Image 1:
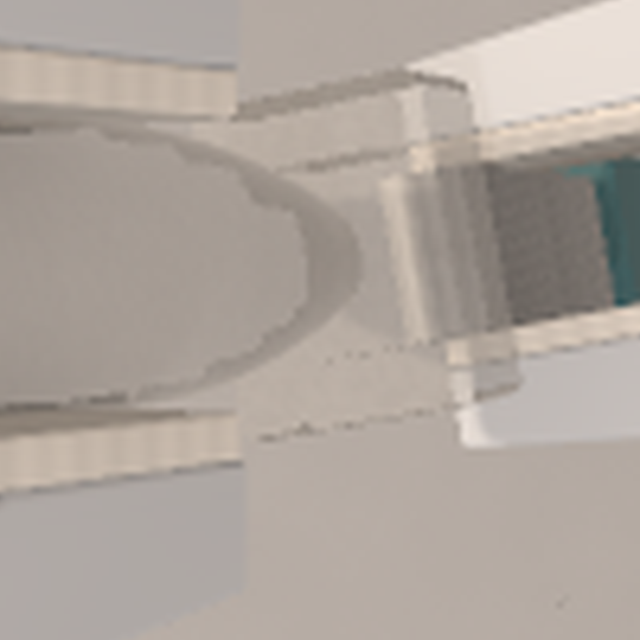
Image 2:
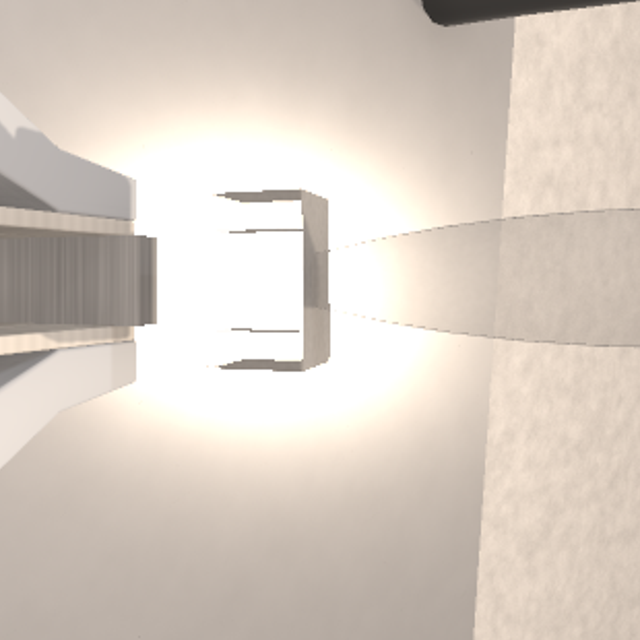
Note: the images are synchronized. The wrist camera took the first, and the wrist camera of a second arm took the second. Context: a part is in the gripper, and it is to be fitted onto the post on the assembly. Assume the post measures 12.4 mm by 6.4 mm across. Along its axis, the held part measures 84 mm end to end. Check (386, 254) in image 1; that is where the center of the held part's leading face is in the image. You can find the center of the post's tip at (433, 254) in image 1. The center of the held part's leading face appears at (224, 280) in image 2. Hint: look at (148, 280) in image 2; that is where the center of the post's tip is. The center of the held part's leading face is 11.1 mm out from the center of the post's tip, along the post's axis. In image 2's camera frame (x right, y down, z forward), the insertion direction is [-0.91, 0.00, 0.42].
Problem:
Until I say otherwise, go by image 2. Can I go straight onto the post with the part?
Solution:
Yes. It's lined up and straight, so slide it straight on.
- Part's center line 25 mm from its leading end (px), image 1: (262, 259)
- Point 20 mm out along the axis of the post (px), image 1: (348, 255)
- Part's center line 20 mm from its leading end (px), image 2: (376, 279)
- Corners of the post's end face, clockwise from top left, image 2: (139, 235), (158, 237), (158, 324), (139, 326)
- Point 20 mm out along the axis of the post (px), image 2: (288, 280)
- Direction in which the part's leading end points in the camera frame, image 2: [-0.91, 0.01, 0.42]
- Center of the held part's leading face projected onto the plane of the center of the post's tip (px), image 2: (149, 280)
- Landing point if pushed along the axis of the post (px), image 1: (431, 254)
